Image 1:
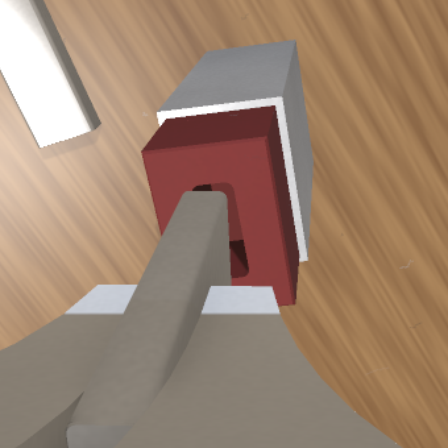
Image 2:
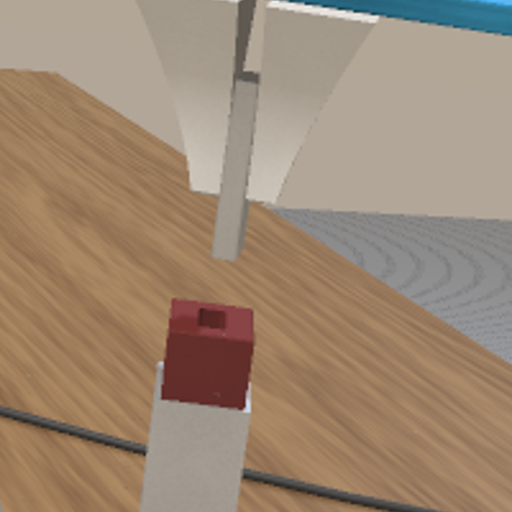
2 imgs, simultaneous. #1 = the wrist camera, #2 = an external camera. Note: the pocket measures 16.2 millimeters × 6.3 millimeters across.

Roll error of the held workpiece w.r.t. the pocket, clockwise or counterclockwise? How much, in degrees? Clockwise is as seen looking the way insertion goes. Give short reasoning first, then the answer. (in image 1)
Across its leading end, its midline runs from (185, 245) to (229, 245)
Matched to the pocket, that would run from (186, 248) to (229, 243)
So it's rolled about 8° clockwise
Final answer: Clockwise, 8°

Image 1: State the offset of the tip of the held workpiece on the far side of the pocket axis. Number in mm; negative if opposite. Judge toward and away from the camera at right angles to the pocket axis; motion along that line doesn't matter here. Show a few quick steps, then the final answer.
Image 1: leading end at (207, 245), pocket at (221, 232)
Image 2: leading end at (227, 252), pocket at (212, 318)
Let g be the gap along the axis, d the offset away from image 1's camera, and s the offset to the right in image 1
s ≈ -1.2 mm
In image 1 it looks 2.1 mm out along the axis: 0.49 g + 0.87 d + 0.01 s = 2.1
In image 2 it looks 14.8 mm out along the axis: 0.97 g - 0.23 d - 0.11 s = 14.8
Solving: g = 13.8 mm, d = -5.4 mm
Final answer: -5.4

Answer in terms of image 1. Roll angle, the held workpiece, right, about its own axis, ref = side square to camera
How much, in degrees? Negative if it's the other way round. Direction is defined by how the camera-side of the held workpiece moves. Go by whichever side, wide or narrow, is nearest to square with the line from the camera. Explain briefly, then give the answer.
Across its leading end, its midline runs from (185, 245) to (229, 245)
Square to the camera, that would run from (186, 238) to (228, 252)
So it's rolled about 20° left
Final answer: -20
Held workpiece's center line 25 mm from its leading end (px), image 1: (159, 381)
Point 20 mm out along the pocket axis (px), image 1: (195, 310)
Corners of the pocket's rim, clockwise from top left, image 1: (190, 186), (232, 181), (250, 276), (210, 280)
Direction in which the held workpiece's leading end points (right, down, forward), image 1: [0.03, -0.34, 0.94]
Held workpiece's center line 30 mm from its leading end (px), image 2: (246, 115)
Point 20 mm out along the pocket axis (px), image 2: (224, 229)
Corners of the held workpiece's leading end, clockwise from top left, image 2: (219, 243), (243, 247), (235, 262), (210, 257)
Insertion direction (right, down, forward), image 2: [-0.13, 0.90, 0.43]
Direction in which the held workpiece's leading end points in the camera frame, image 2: [-0.13, 0.90, 0.43]
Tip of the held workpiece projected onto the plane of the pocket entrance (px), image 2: (218, 313)
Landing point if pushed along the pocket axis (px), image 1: (224, 199)
